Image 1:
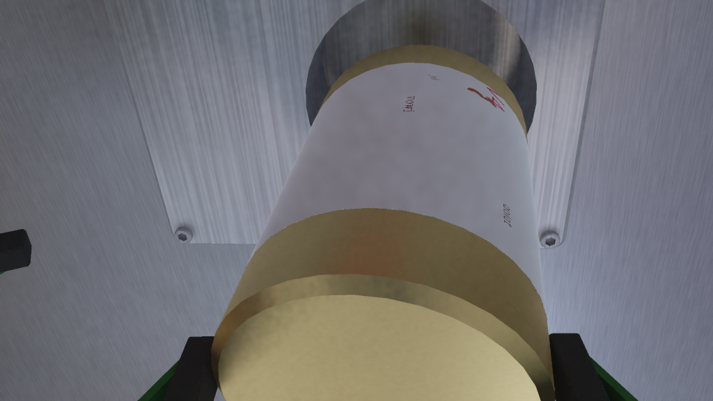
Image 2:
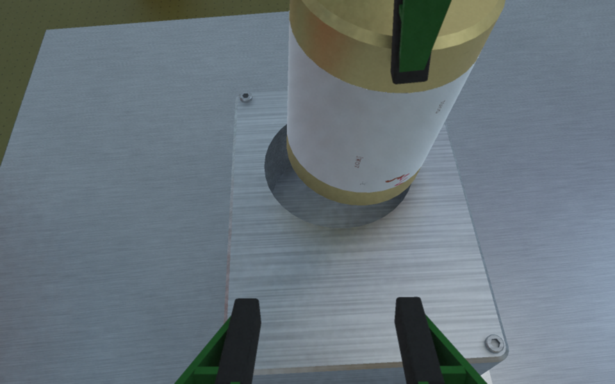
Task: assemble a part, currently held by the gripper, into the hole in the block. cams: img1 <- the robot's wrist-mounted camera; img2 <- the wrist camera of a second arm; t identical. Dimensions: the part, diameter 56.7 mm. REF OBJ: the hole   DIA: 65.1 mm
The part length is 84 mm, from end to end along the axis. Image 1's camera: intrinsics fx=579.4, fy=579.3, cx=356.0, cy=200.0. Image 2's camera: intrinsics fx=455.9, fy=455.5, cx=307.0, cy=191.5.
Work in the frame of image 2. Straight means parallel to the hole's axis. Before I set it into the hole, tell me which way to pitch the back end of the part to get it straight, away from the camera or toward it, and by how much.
Away from the camera by 4°

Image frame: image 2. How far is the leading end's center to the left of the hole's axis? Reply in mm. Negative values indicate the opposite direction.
-6.1

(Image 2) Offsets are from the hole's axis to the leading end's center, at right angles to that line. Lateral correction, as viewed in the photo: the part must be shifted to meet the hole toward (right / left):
Left

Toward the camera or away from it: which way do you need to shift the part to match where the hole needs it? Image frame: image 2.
Toward

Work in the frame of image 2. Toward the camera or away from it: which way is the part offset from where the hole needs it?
Away

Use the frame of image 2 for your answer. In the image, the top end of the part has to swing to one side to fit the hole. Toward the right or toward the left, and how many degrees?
Toward the left, 5°

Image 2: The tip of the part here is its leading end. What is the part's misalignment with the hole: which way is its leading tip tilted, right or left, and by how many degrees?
Left, 5 degrees

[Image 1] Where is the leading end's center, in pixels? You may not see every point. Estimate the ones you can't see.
(419, 140)

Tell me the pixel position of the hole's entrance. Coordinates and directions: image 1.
(418, 104)

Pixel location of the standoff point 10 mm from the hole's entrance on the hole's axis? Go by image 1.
(418, 119)

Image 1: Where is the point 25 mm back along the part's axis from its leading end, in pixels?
(410, 193)

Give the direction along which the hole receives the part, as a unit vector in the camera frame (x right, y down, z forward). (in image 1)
[0.10, -0.55, 0.83]

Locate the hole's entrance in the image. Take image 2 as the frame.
(338, 162)

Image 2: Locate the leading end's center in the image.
(354, 147)

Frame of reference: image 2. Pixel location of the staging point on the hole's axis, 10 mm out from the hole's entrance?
(339, 148)

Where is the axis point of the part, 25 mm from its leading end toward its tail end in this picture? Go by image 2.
(363, 109)

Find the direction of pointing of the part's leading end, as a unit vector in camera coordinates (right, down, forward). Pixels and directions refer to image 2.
[-0.05, 0.48, 0.88]

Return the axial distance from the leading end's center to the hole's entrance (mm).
9.8

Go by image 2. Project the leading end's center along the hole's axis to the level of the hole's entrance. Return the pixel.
(352, 161)

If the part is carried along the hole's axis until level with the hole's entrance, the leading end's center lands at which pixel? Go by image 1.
(419, 124)

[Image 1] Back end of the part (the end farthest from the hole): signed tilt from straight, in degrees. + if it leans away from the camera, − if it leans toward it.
4°

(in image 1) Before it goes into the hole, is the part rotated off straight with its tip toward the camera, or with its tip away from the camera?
It's rotated with its tip toward the camera.
